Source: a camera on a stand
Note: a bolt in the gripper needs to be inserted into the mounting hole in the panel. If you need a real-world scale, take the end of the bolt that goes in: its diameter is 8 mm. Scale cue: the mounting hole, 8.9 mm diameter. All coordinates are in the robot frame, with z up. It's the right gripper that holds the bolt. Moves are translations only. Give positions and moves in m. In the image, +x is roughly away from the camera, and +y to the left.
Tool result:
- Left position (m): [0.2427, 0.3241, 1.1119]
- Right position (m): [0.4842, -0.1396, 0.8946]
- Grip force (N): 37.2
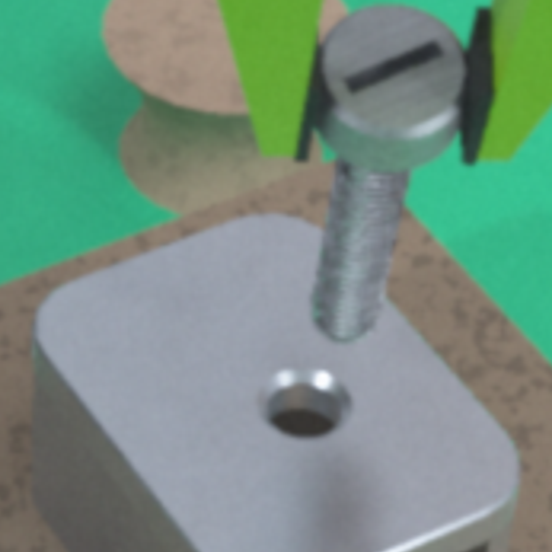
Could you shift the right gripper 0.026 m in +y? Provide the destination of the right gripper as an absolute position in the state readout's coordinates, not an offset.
[0.4842, -0.1136, 0.8946]
